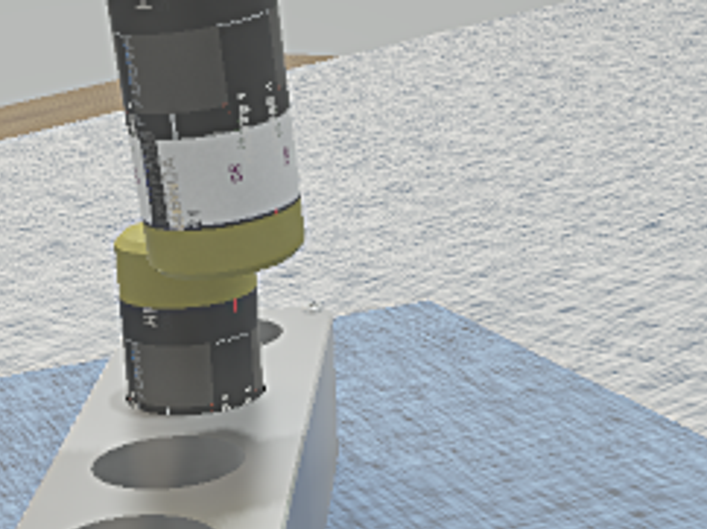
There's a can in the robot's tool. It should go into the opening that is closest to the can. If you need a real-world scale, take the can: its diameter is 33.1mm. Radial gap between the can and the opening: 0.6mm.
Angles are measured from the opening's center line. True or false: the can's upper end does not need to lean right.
false

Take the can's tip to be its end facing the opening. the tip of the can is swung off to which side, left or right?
right

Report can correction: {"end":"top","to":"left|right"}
{"end":"top","to":"right"}

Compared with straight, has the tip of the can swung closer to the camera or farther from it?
farther

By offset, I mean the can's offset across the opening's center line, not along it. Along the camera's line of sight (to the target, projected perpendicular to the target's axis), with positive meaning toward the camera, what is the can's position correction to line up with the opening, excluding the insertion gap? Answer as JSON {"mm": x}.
{"mm": -3}

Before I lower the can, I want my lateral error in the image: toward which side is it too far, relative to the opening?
The right.

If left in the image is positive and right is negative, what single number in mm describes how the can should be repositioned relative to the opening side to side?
+16 mm

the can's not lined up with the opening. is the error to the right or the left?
to the right
